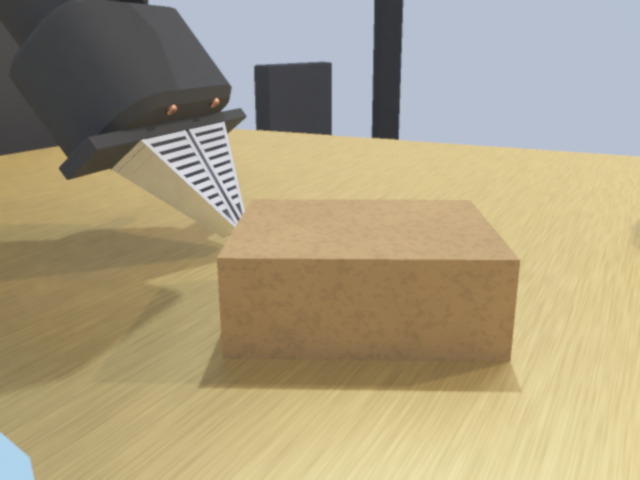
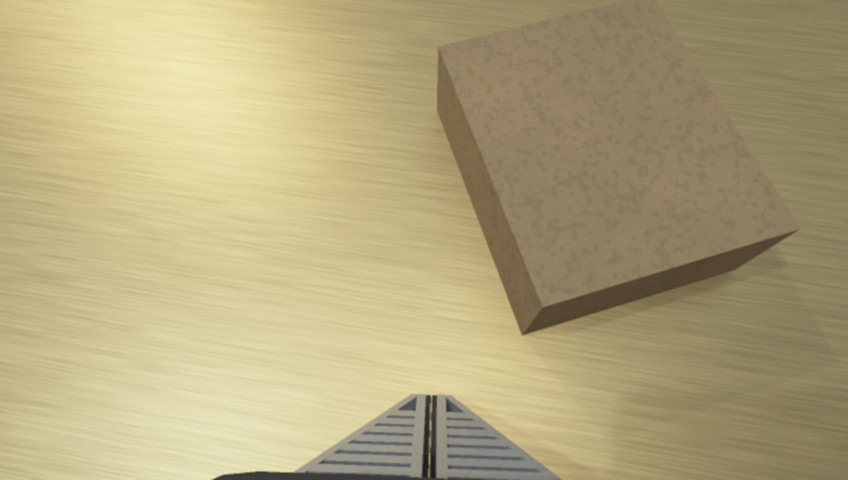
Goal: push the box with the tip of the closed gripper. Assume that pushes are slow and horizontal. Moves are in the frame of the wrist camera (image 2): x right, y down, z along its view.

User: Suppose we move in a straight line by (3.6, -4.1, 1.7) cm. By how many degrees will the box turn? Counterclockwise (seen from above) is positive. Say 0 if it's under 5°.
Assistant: 9
